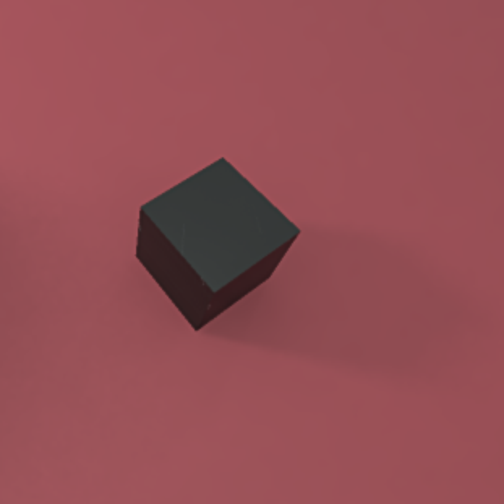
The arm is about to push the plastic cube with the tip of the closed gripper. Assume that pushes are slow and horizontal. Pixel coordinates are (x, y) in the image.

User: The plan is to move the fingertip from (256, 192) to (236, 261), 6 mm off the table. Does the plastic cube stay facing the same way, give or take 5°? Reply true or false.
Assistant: false
